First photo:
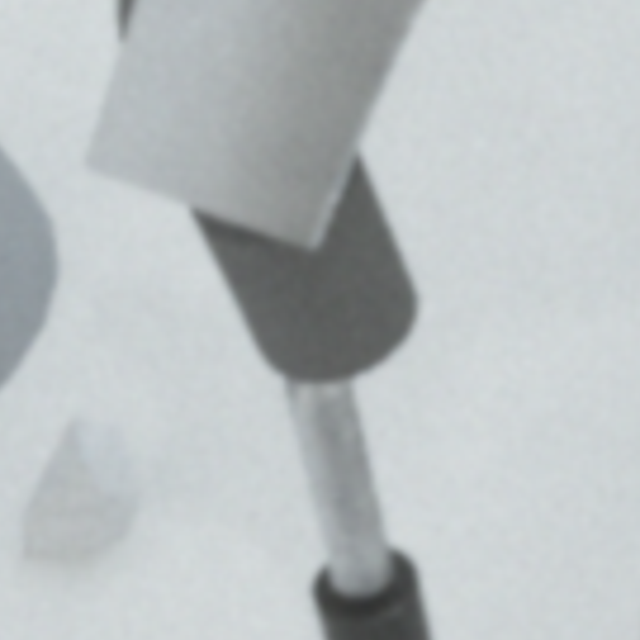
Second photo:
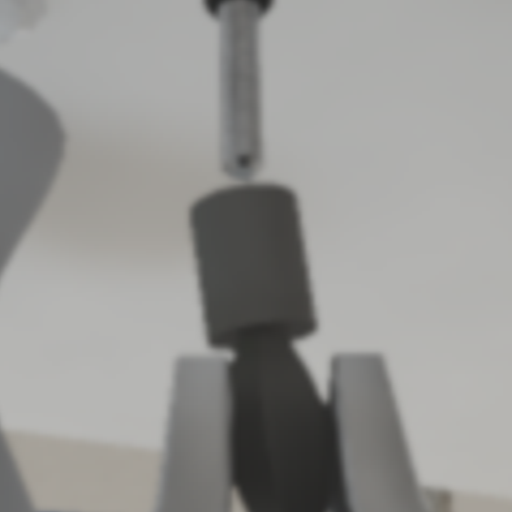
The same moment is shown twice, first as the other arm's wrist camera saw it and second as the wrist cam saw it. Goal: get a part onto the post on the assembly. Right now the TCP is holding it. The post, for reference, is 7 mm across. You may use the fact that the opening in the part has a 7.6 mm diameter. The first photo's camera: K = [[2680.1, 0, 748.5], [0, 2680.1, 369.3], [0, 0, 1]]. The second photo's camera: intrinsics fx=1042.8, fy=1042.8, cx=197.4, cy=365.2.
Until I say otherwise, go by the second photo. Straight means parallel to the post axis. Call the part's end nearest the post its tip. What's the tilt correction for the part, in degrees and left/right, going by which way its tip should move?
7° right

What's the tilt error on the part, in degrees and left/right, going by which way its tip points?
7° left

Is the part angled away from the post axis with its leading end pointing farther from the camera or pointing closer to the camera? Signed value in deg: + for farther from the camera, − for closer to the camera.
-6

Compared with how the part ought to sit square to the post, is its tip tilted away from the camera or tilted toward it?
Toward it

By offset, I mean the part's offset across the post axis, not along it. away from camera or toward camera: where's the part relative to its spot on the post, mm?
toward camera, 4 mm

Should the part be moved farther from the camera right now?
Yes
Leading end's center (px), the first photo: (338, 320)
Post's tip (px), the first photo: (315, 372)
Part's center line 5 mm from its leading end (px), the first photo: (323, 288)
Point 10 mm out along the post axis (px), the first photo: (298, 300)
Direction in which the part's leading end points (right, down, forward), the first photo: [0.17, 0.62, 0.76]
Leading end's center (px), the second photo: (242, 204)
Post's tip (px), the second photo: (242, 174)
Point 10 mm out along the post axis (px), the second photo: (243, 230)
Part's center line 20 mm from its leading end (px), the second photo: (261, 328)
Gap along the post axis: 7 mm
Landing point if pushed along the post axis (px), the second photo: (241, 163)
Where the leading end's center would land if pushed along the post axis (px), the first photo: (349, 371)
